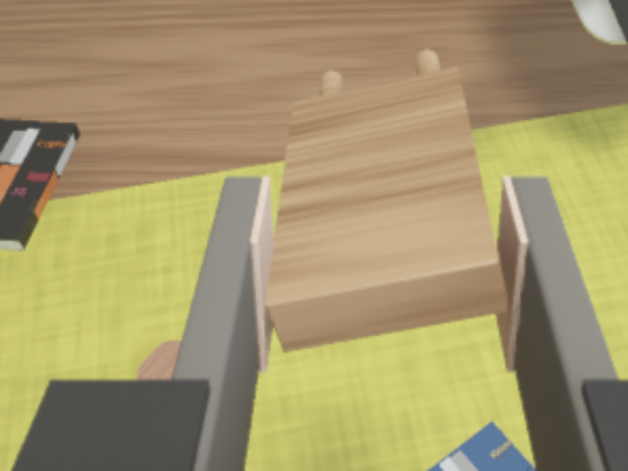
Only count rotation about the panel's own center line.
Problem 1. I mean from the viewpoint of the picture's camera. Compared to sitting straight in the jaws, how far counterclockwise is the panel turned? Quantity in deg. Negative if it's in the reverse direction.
+14
